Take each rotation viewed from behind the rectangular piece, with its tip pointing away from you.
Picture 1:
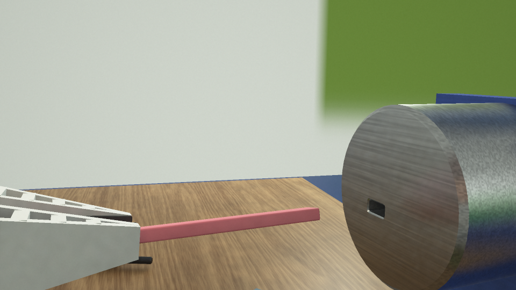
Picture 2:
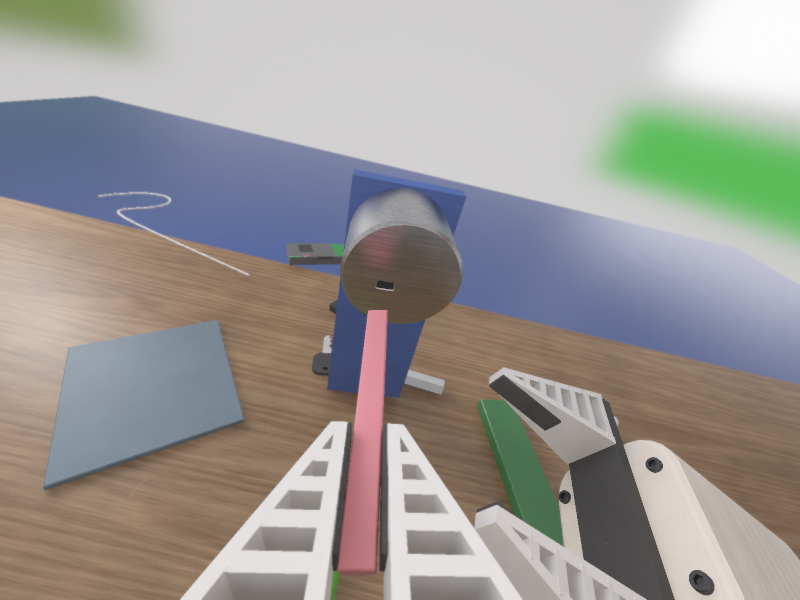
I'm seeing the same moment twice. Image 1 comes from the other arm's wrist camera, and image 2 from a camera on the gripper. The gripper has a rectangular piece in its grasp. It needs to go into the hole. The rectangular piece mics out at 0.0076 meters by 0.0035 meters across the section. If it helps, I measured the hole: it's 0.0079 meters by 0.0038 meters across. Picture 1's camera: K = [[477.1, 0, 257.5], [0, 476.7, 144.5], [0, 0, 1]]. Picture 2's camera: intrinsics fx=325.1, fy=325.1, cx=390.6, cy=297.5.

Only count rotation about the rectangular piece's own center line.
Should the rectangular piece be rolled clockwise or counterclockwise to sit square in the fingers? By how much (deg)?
clockwise, 8°

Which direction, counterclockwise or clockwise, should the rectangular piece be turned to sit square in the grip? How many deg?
clockwise, 8°
